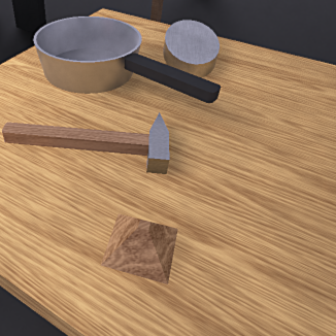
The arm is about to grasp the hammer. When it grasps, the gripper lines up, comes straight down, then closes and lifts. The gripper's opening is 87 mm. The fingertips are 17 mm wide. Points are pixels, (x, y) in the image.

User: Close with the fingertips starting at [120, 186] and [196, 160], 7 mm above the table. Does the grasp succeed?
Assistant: No
